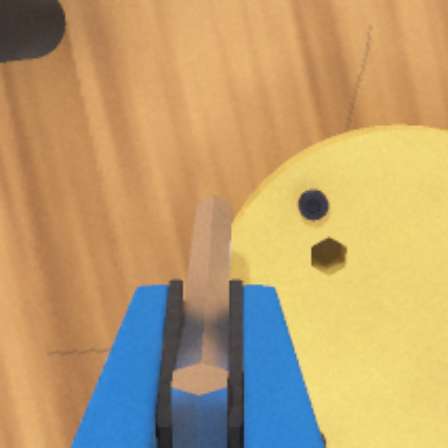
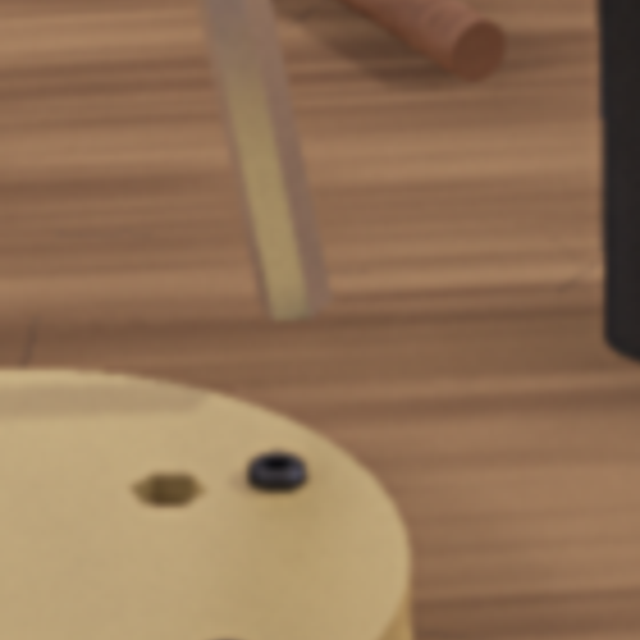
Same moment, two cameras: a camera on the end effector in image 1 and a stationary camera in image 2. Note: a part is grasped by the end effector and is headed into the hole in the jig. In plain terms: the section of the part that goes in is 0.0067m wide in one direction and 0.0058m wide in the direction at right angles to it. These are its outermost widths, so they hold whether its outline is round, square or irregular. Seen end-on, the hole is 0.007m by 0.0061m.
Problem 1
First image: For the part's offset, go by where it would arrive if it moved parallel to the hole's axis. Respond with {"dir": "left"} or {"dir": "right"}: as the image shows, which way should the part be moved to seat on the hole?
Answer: {"dir": "right"}
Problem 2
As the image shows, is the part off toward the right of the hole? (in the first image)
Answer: No
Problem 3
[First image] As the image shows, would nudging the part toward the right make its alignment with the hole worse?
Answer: No
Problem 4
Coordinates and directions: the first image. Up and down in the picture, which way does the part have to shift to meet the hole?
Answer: Down
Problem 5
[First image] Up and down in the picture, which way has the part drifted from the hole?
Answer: Up
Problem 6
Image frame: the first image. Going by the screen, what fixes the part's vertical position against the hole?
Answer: Bring it lower
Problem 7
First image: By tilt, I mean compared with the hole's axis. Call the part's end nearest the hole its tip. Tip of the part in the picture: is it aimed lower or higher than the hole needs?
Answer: higher
